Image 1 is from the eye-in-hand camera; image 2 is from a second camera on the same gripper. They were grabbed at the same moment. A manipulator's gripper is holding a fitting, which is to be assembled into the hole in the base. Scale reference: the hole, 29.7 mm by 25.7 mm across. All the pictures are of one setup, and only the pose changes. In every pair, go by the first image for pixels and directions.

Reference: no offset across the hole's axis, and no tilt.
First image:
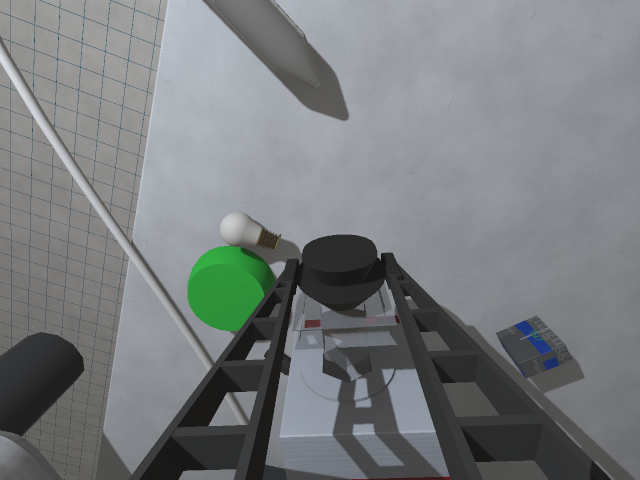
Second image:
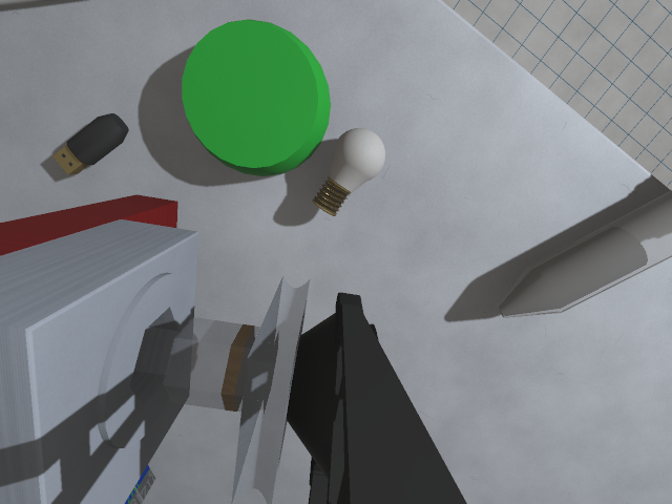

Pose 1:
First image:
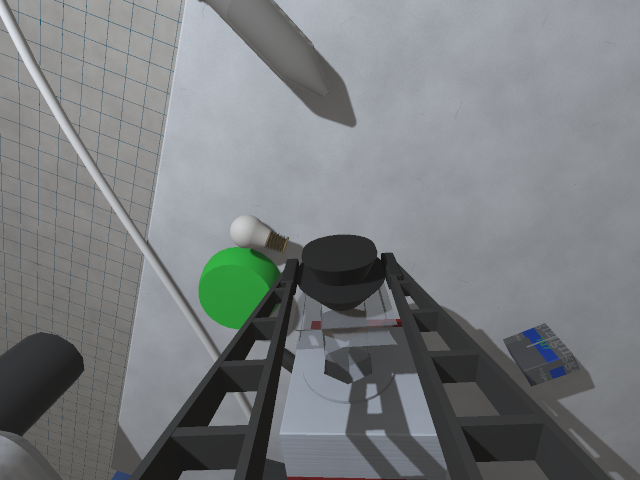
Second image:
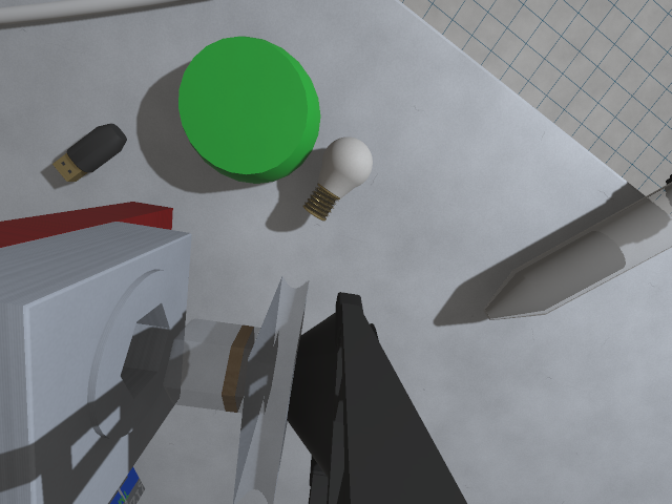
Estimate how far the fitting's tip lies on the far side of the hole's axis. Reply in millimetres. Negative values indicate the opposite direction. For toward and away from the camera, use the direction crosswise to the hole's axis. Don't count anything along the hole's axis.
-3.7

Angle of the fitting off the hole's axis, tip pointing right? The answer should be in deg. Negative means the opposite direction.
0

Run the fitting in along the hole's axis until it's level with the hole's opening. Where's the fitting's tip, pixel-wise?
(347, 368)

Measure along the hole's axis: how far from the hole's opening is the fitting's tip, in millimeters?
12.0 mm

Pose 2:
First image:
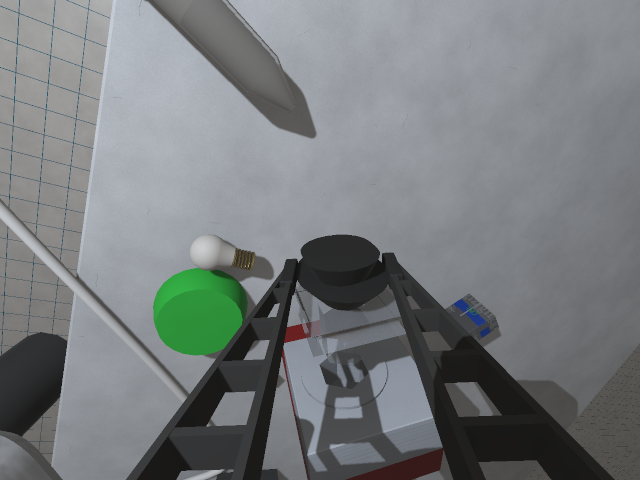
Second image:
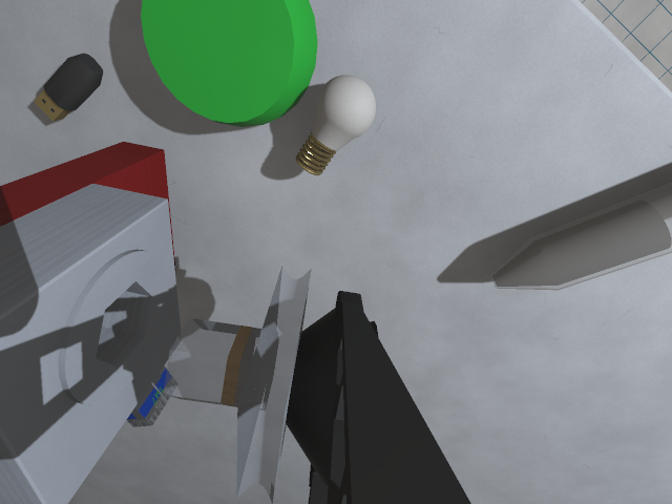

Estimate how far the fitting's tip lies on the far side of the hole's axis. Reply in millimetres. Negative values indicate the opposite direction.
-9.3

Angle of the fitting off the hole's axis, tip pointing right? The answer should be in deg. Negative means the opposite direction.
2

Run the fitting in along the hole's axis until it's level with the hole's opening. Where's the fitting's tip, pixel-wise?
(346, 381)

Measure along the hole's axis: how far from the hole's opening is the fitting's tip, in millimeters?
23.8 mm

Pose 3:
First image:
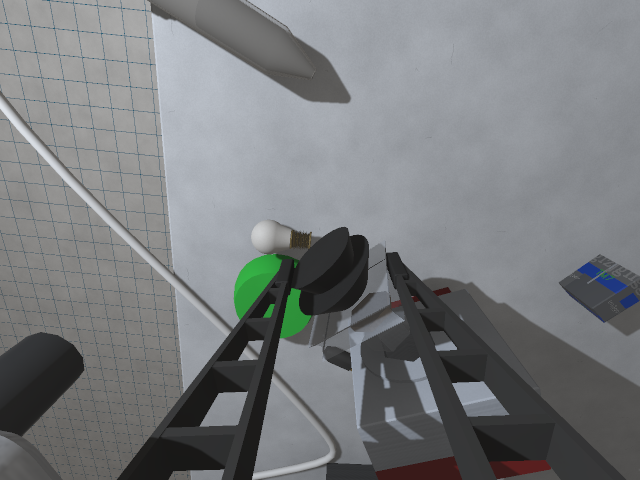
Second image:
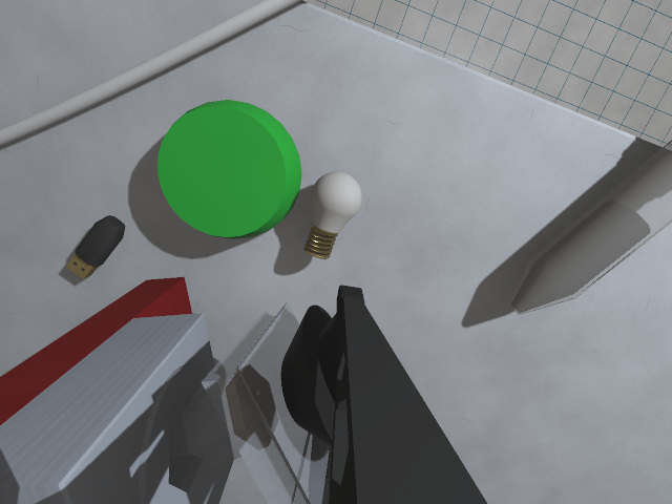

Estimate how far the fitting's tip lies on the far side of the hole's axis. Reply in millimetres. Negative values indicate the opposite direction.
0.5

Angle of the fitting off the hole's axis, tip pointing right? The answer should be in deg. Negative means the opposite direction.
21

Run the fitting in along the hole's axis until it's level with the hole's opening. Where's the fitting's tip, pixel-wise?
(394, 343)

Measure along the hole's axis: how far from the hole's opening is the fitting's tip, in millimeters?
6.8 mm

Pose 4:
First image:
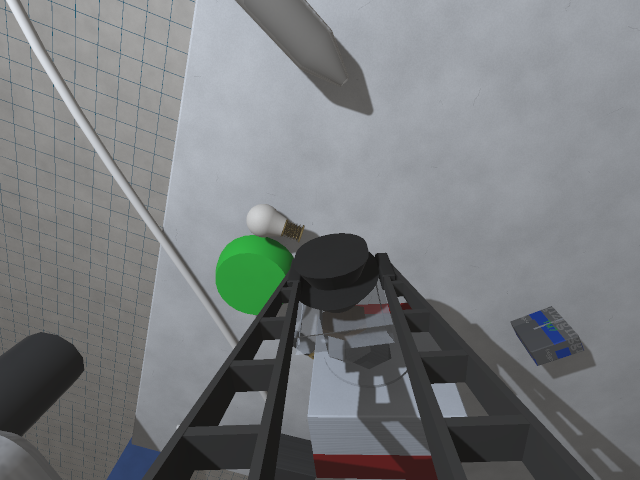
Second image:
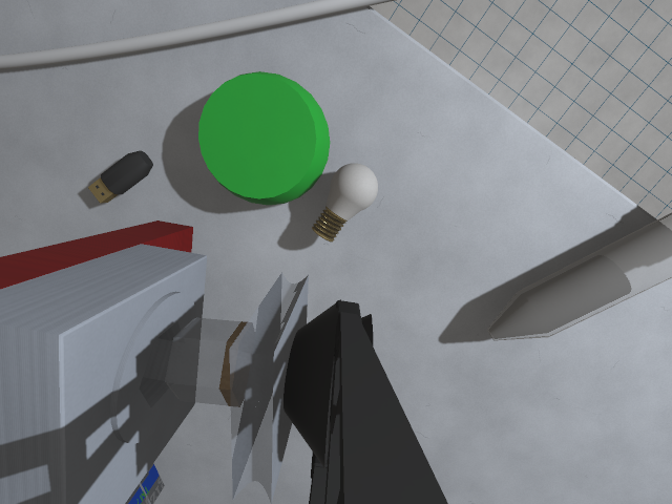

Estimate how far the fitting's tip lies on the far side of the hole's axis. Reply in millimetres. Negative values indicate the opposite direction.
-9.5

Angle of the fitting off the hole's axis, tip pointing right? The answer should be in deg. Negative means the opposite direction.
6

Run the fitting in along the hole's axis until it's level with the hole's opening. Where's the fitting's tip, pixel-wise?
(350, 361)

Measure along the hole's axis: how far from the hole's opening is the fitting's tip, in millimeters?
11.5 mm

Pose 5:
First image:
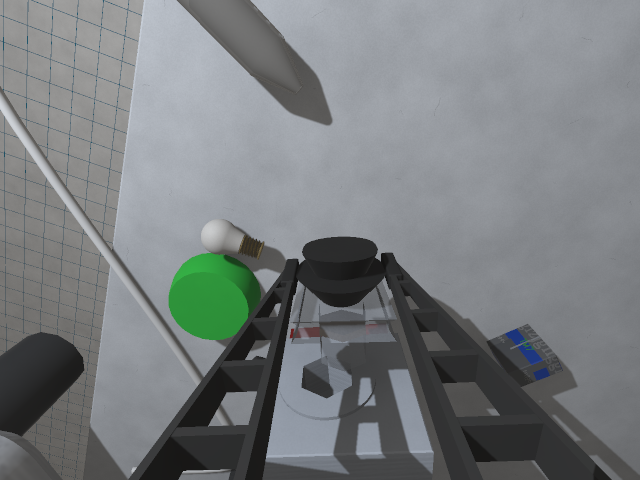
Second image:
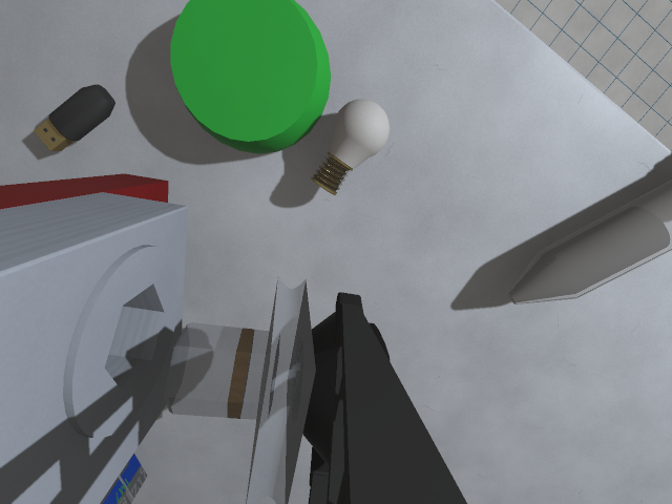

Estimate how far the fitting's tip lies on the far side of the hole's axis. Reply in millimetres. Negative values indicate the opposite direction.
1.2

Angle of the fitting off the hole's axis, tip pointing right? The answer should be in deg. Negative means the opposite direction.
-2

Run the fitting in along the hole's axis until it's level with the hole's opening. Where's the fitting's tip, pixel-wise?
(344, 372)

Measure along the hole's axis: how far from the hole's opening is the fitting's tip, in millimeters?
10.5 mm
